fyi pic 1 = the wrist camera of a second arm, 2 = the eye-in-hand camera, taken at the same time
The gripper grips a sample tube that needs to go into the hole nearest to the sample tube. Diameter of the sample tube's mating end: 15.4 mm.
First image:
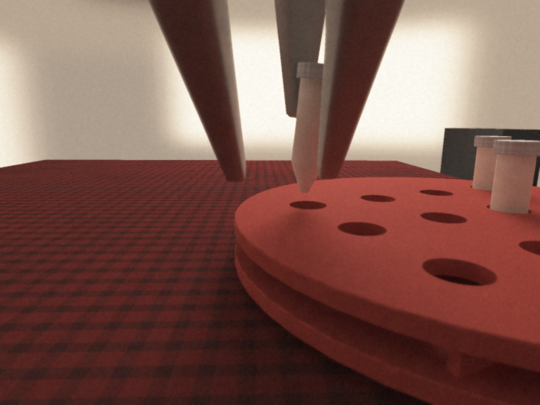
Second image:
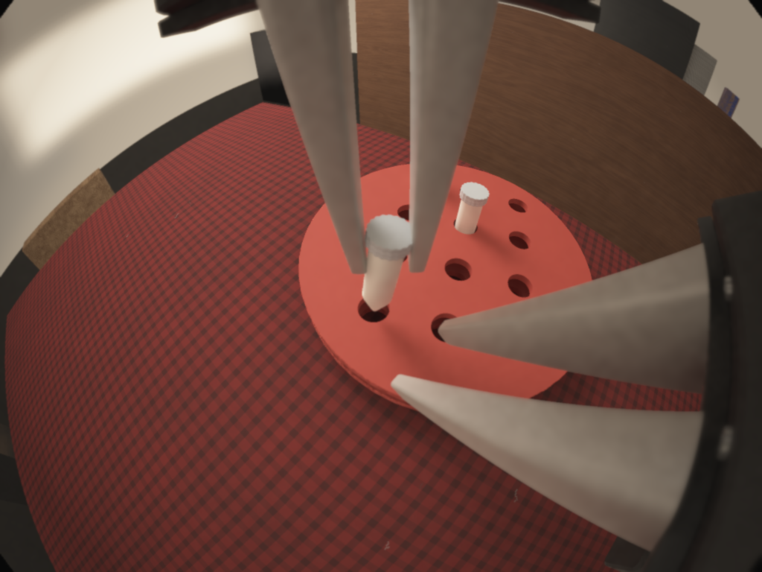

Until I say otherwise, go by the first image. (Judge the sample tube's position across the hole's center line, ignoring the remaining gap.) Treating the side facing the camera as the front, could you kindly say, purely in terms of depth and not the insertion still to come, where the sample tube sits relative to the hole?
In front of it
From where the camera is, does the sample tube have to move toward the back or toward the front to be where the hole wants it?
back
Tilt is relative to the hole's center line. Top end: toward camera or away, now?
toward
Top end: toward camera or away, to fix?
away
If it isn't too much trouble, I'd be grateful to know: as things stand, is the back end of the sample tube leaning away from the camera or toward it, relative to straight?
Toward
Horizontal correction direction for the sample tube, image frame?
right
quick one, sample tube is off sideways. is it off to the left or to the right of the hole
to the left
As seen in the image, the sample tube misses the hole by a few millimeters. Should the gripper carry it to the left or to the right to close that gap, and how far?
To the right, 2 mm
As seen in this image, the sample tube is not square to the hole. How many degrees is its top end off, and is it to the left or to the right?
6 degrees, to the right
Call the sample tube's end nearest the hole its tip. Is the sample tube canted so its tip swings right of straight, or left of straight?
Left
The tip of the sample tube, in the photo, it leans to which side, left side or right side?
left
